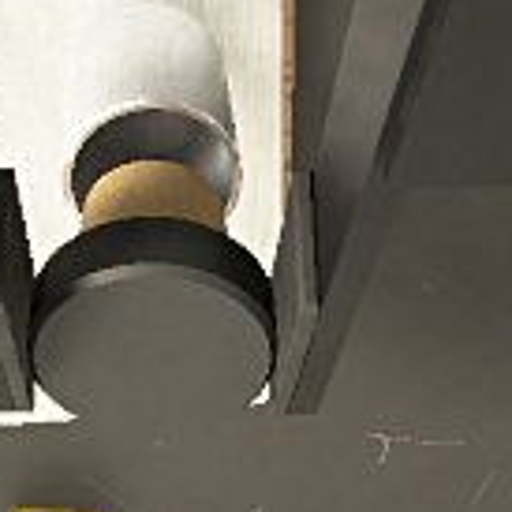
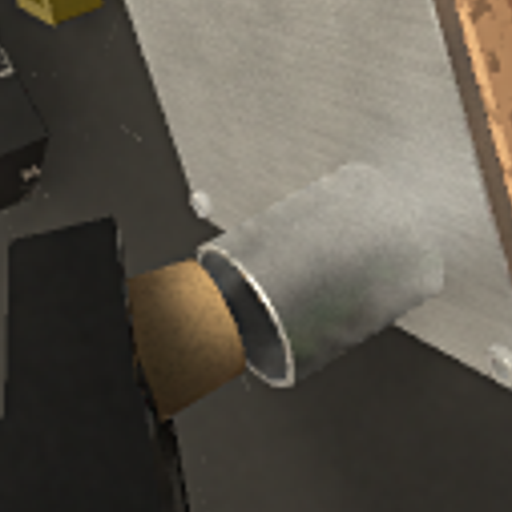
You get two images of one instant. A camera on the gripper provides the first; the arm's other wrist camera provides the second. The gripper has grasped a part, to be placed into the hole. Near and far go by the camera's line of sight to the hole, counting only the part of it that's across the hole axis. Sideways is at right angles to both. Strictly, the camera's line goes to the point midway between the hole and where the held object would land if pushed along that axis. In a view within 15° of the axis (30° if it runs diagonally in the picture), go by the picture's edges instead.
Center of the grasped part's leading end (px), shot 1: [153, 216]
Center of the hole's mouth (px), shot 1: [152, 182]
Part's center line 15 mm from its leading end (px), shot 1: [152, 294]
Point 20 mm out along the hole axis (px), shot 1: [157, 272]
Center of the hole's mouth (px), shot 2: [241, 316]
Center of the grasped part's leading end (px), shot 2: [214, 316]
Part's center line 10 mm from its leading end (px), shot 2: [157, 341]
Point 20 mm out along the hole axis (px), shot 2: [134, 379]
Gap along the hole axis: 2.9 mm
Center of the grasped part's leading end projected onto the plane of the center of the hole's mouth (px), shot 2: [229, 307]
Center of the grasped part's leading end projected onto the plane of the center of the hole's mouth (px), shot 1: [152, 204]

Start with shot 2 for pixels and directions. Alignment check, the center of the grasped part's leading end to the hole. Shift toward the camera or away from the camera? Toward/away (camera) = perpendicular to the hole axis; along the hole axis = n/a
Toward

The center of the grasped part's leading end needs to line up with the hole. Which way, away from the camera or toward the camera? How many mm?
2.8 mm toward

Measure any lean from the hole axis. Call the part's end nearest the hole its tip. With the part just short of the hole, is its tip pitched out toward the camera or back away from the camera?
Out toward the camera

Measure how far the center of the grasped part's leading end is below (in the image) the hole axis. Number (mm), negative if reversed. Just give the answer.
-2.1

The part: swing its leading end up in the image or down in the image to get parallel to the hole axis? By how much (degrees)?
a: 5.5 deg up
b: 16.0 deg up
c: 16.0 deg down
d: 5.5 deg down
a
